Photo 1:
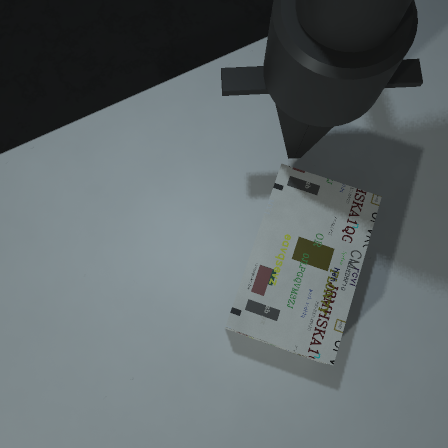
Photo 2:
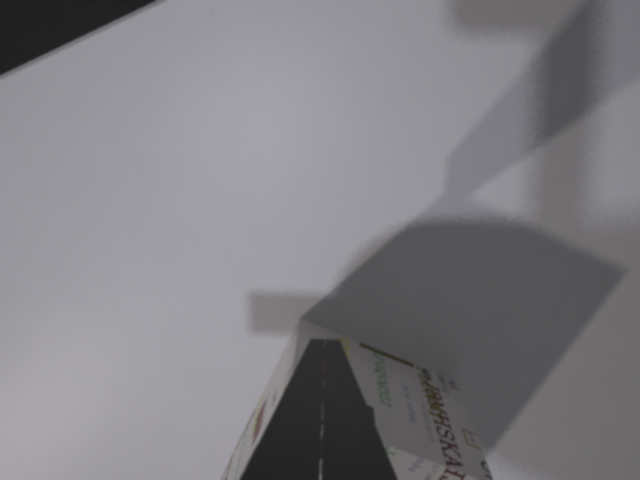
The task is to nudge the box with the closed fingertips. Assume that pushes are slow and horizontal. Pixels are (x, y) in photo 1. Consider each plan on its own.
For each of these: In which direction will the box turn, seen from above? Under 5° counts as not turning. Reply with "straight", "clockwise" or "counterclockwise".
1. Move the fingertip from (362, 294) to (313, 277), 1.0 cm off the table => straight
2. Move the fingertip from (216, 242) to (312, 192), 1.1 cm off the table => clockwise
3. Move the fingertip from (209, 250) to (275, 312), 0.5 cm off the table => counterclockwise
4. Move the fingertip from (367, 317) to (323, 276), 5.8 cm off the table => straight
